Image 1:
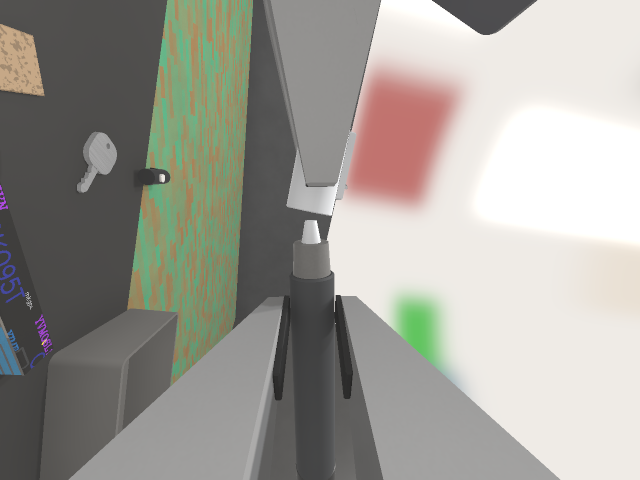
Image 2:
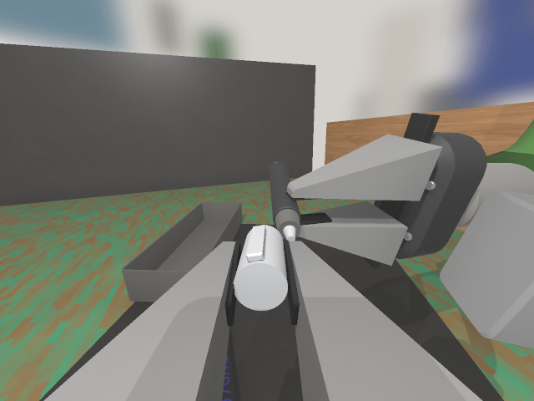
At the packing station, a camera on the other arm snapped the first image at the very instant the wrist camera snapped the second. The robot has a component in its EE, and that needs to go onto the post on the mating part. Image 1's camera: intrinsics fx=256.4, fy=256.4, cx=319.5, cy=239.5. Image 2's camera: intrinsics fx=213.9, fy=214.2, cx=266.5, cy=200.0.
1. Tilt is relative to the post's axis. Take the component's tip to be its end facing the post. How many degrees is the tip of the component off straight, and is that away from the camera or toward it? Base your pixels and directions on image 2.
13.2°, away from the camera

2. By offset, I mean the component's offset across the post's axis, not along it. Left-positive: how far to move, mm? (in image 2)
-11.6 mm

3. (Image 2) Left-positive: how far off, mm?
11.6 mm

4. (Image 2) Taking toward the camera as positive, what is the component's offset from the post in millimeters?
1.4 mm
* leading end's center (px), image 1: (309, 211)
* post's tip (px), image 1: (310, 220)
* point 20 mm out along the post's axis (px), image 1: (309, 151)
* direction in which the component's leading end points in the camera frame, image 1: [-0.21, 0.97, 0.12]
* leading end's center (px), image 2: (264, 242)
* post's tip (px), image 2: (291, 239)
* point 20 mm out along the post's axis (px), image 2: (297, 274)
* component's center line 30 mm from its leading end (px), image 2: (260, 287)
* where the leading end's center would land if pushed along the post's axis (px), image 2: (264, 239)
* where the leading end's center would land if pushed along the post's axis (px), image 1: (309, 216)

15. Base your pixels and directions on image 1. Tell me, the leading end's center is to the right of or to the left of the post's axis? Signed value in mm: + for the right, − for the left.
-0.5

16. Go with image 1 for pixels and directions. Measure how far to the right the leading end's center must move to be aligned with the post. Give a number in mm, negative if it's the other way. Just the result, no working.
0.5
